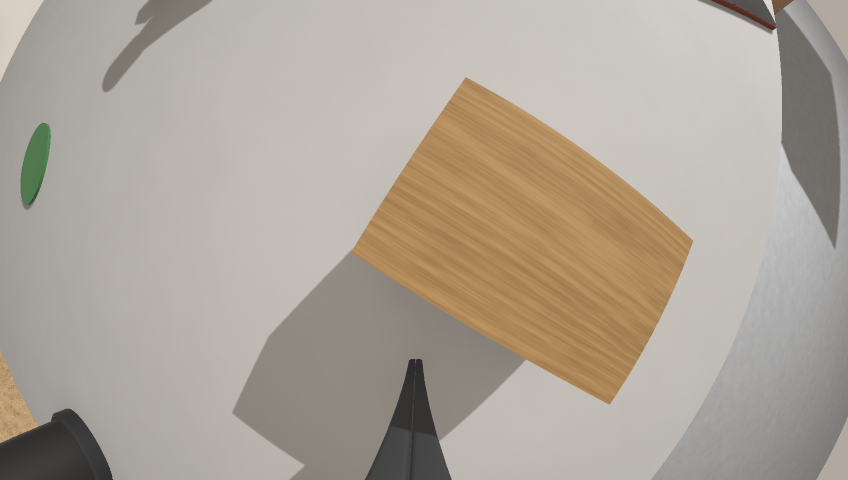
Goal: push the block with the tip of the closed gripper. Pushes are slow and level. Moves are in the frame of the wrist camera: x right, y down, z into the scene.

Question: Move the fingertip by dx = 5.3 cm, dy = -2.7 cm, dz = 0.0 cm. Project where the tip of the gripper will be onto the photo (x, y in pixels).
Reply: (532, 303)

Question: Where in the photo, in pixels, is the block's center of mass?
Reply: (517, 249)

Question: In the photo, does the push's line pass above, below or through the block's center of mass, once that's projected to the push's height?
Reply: Below it

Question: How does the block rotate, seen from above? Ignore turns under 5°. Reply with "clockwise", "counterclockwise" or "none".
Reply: counterclockwise
